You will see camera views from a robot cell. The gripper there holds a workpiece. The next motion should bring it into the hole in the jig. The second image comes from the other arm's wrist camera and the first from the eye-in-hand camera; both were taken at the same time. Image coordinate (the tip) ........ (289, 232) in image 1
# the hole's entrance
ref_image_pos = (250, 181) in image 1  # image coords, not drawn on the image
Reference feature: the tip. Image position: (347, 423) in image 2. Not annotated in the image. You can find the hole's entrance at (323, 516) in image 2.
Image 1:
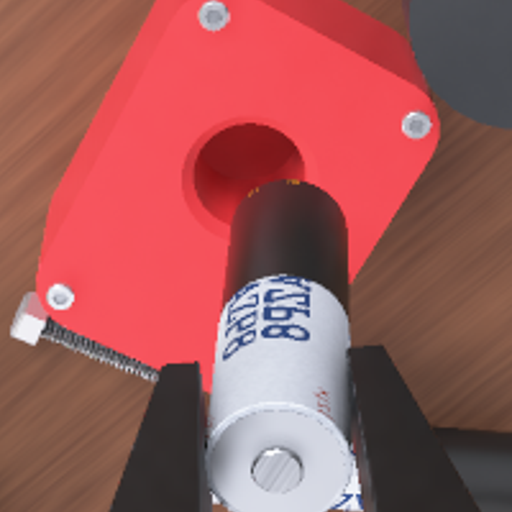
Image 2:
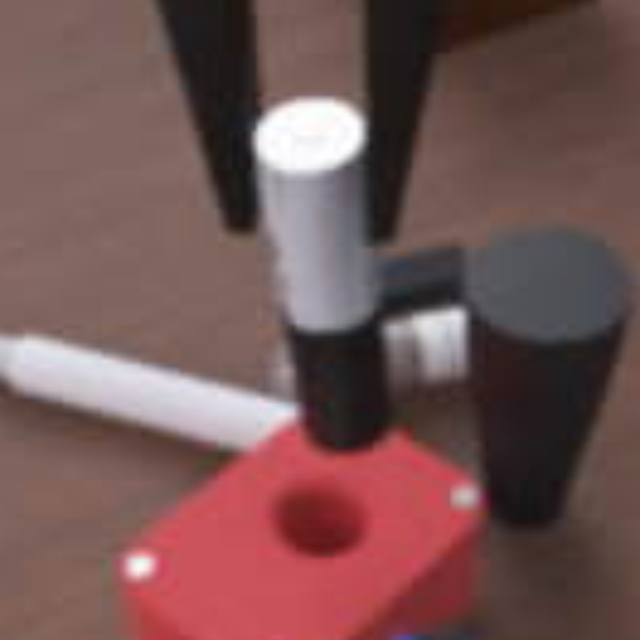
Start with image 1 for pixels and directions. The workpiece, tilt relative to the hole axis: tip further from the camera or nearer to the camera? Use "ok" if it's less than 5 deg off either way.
ok
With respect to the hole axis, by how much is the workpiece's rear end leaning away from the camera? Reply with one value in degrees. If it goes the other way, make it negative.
1.1
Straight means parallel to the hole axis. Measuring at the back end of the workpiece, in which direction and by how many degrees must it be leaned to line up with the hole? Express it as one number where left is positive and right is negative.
-4.4°
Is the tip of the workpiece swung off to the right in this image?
Yes.
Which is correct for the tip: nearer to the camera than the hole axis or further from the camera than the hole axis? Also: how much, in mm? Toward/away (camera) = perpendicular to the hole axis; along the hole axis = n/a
nearer, 1.8 mm
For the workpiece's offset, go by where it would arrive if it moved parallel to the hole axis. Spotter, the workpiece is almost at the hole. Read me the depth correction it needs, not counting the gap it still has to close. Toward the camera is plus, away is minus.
-1.8 mm
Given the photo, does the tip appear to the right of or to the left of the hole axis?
right
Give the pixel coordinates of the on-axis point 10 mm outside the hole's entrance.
(252, 205)
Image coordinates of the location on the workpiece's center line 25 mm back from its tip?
(285, 309)
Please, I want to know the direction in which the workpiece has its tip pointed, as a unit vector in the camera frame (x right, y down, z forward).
[-0.02, -0.54, 0.84]
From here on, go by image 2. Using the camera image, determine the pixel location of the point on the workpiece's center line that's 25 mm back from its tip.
(334, 325)
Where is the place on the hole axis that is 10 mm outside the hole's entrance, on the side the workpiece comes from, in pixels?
(321, 483)
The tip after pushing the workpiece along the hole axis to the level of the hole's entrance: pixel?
(350, 512)
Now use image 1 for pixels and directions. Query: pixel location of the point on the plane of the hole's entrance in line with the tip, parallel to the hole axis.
(281, 168)
